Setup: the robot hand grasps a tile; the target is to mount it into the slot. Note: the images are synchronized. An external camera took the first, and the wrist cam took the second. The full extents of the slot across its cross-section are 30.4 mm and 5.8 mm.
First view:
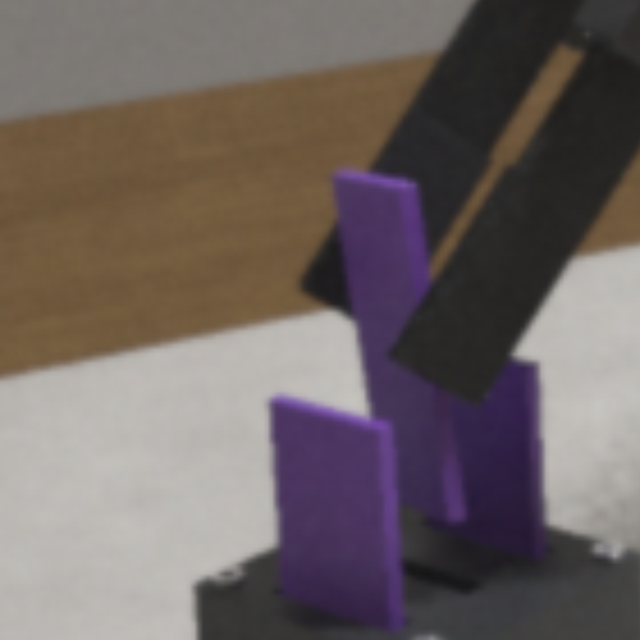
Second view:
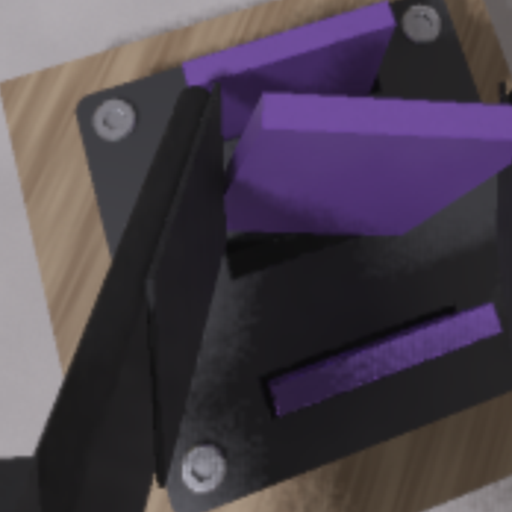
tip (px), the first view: [423, 507]
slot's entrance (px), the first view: [415, 569]
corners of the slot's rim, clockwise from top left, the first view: [347, 556], [368, 546], [486, 583], [465, 594]
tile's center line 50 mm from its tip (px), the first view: [383, 247]
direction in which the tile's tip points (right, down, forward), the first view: [0.14, 0.98, 0.16]
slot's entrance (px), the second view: [323, 226]
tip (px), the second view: [305, 220]
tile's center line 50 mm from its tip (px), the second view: [379, 145]
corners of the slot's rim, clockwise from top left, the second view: [221, 240], [409, 176], [421, 212], [232, 279]
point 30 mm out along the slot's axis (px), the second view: [334, 201]
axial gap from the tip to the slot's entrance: 14 mm
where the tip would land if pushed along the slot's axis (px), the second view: [302, 230]
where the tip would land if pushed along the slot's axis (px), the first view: [426, 574]
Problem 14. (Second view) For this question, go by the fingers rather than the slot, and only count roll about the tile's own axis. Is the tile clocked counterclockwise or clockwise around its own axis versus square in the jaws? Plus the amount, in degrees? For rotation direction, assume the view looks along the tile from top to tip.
0 degrees
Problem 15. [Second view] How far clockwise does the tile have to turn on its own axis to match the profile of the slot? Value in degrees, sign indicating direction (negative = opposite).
-19
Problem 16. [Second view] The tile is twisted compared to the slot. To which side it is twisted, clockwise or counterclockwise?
Clockwise
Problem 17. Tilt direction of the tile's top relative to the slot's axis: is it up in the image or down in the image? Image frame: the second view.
up
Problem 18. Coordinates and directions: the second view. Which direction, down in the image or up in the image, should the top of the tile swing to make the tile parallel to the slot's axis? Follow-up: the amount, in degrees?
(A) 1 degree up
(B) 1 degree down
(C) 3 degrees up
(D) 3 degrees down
D
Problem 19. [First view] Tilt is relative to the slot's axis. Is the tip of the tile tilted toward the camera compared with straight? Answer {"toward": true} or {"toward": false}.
{"toward": true}
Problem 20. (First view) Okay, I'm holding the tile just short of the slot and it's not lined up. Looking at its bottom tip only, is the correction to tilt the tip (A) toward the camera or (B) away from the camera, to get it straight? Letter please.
B
